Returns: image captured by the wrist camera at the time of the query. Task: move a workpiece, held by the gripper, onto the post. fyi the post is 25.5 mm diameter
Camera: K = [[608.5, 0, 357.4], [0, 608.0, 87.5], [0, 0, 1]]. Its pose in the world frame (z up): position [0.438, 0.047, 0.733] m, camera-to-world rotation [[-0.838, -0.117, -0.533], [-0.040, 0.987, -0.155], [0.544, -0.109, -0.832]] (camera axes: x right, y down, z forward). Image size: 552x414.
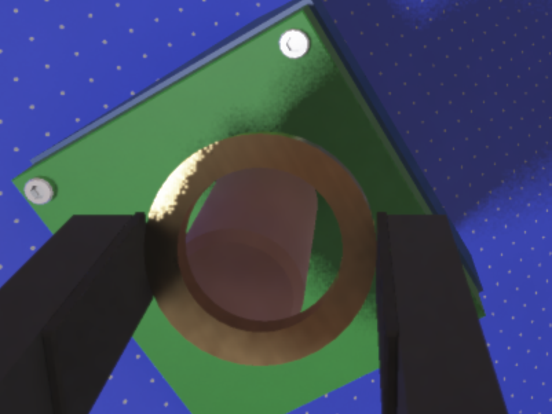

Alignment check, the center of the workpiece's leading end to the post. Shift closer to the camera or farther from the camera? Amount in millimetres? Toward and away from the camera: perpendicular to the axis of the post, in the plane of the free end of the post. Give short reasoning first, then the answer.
Leading end at (264, 242), post at (232, 297)
Gap along the axis ≈ 6.3 mm
Pushed straight on, it lands at (270, 224)
Its miss has a component of 80.6 px closer to the camera
Scale that way ≈ 5.05 px/mm
Offset = 80.6 / 5.05 = 16.0 mm
So: 16.0 mm farther

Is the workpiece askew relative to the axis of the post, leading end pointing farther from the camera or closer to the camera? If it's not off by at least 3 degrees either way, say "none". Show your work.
If it were straight, the workpiece would be seen about 30° from end-on
It's seen about 17° from end-on
Its back end leans 30 - 17 = 13° closer to the camera, so its leading end points farther from the camera
So: Farther

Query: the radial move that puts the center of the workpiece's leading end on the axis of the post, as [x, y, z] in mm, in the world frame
[2.5, 13.5, -8.5]

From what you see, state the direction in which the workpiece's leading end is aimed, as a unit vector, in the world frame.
[-0.53, -0.17, -0.83]

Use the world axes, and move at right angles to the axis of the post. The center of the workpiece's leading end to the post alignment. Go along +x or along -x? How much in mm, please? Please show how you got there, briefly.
Move right ≈ -2.3 mm, along [-0.87, 0.25, 0.42]
Move farther from the camera ≈ 15.9 mm, along [0.03, 0.88, -0.47]
x: -2.3 × -0.87 + 15.9 × 0.03 = 2.5 mm
So: 2.5 mm +x

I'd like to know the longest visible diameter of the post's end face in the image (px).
122

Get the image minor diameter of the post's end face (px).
106

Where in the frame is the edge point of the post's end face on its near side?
(249, 245)

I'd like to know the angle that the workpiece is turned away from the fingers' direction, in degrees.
14

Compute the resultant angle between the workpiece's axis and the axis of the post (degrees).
14
